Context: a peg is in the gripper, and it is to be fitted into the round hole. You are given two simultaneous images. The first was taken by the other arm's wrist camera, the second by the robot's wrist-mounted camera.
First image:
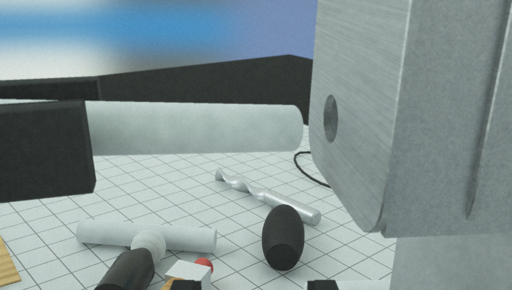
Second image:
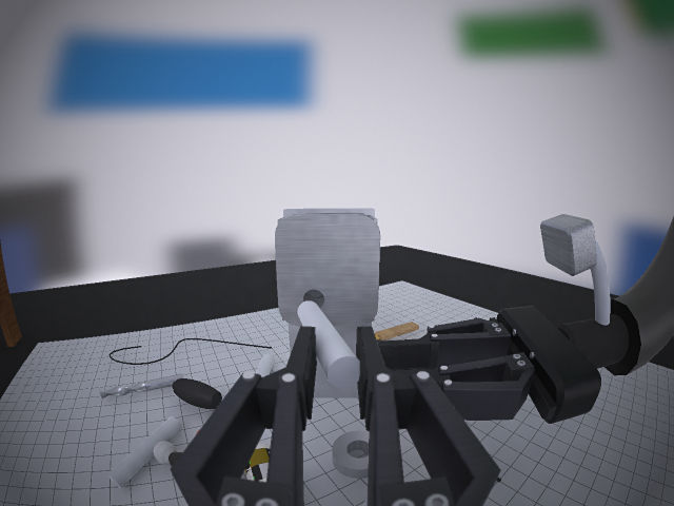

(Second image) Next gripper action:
Tilt the peg's tail end 14 degrees left and 9 degrees away from the camera, pivoting on its tip. Shift the peg 2.0 mm right and 4.9 mm toward the camera. Then slide it straight in.
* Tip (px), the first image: [291, 128]
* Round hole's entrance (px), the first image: [330, 118]
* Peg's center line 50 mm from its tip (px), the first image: [147, 128]
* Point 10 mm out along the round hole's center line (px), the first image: [301, 118]
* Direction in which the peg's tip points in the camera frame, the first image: [0.90, -0.02, 0.43]
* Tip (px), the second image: [308, 311]
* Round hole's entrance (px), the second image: [313, 299]
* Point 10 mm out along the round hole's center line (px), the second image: [312, 304]
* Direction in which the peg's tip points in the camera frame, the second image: [-0.26, -0.10, 0.96]
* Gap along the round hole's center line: 12.5 mm
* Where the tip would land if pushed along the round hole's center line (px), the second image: [309, 304]
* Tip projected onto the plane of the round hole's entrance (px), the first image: [326, 128]
